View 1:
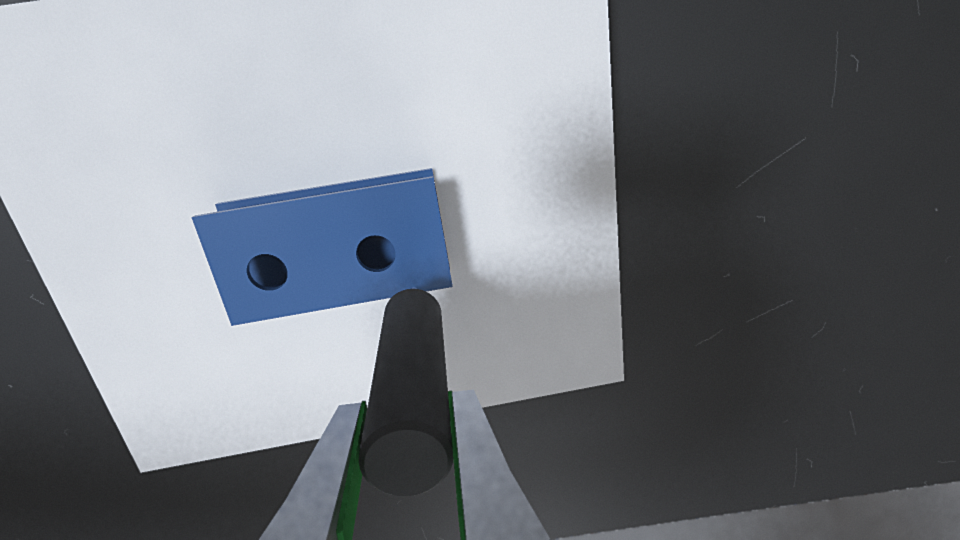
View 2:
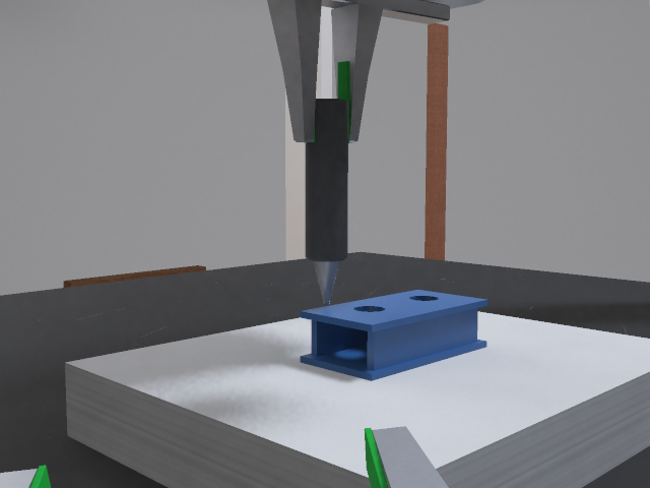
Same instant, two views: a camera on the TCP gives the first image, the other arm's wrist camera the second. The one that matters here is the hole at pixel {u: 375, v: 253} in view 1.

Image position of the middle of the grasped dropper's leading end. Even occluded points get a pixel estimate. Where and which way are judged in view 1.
[414, 290]
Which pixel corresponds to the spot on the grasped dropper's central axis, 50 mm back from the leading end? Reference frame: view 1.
[409, 383]
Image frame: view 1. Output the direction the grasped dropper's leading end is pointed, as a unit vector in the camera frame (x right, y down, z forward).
[-0.11, -0.34, 0.93]
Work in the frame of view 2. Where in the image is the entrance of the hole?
[369, 308]
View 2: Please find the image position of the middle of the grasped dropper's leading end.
[326, 303]
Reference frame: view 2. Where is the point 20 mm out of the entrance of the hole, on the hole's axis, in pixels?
[369, 253]
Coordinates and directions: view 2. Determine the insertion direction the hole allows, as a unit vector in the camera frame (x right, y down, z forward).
[0.00, 0.99, 0.10]
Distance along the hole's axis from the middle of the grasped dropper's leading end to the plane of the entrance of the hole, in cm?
0.13 cm
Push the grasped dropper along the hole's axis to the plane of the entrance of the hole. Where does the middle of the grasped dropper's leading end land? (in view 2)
[326, 307]
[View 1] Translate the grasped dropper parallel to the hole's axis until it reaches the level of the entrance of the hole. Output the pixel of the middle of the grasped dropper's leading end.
[414, 288]
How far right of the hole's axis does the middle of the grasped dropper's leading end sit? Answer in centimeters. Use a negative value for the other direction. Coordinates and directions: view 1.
1.27
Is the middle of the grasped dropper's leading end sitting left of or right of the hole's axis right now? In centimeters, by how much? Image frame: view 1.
Right, 1.27 cm
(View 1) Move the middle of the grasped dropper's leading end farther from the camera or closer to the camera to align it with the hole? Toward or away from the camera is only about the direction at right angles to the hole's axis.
Closer
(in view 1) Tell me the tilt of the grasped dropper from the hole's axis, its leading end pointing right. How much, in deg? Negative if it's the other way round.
0
